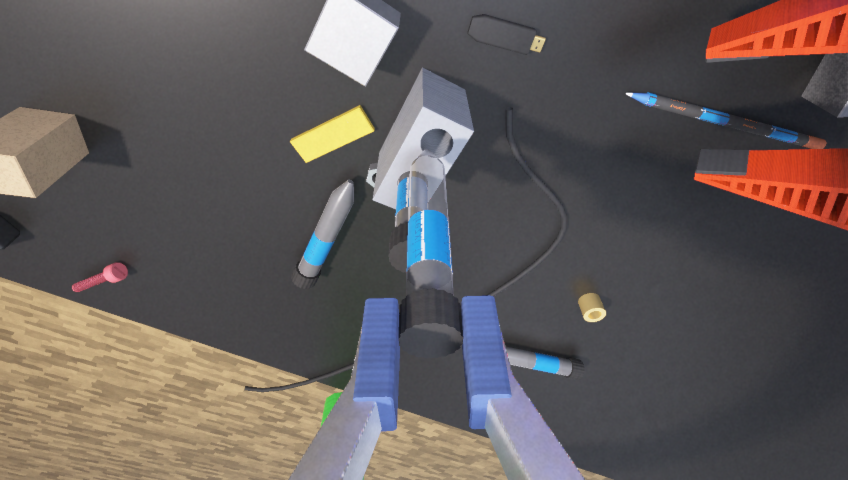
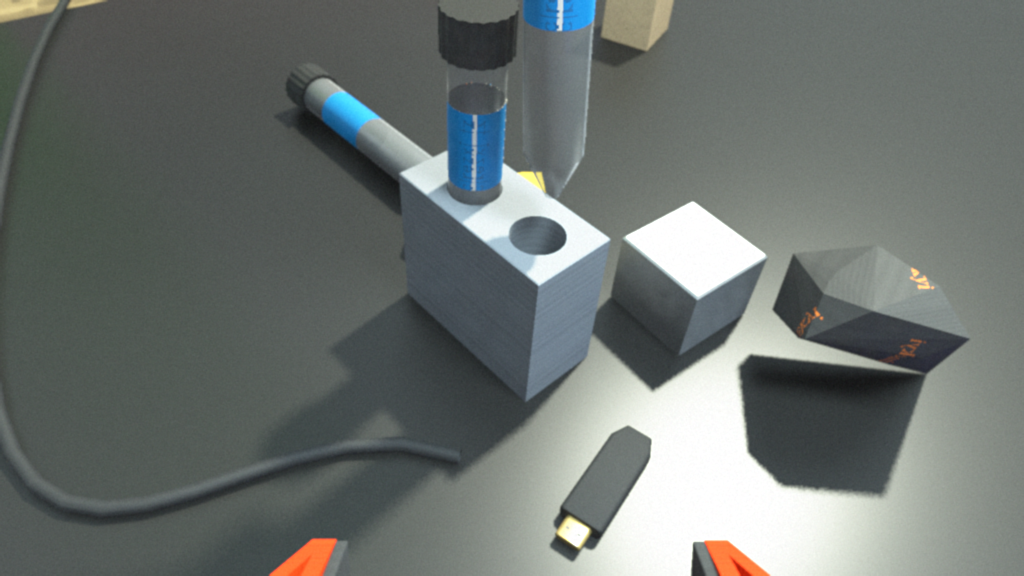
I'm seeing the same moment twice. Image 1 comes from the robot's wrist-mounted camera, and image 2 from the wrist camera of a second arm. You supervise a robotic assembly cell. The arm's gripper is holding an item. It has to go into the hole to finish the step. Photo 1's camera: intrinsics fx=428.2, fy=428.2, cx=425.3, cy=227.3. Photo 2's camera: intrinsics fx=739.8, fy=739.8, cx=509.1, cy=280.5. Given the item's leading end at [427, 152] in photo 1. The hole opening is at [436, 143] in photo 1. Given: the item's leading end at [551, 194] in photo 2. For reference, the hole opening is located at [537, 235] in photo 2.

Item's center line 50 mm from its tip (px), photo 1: [428, 219]
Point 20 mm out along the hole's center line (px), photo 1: [438, 163]
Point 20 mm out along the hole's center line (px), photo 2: [543, 181]
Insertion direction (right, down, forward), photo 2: [-0.05, 0.70, 0.72]
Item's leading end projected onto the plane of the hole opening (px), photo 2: [548, 225]
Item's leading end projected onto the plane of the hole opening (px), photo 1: [426, 141]
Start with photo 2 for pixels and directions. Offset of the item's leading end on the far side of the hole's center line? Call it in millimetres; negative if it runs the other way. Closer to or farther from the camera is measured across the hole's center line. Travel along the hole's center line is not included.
4.8
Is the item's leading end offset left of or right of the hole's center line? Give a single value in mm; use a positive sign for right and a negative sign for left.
2.8
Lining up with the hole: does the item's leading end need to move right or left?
Left
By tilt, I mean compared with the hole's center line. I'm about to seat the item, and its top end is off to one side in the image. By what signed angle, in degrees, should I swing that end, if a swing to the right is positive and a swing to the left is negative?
4°
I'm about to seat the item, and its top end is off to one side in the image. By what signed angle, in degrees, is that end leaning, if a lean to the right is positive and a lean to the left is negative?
-4°
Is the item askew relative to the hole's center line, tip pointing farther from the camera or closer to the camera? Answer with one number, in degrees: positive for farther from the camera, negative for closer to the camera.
-1
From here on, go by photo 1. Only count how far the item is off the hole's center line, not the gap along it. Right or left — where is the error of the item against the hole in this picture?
Left
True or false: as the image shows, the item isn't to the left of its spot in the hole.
False
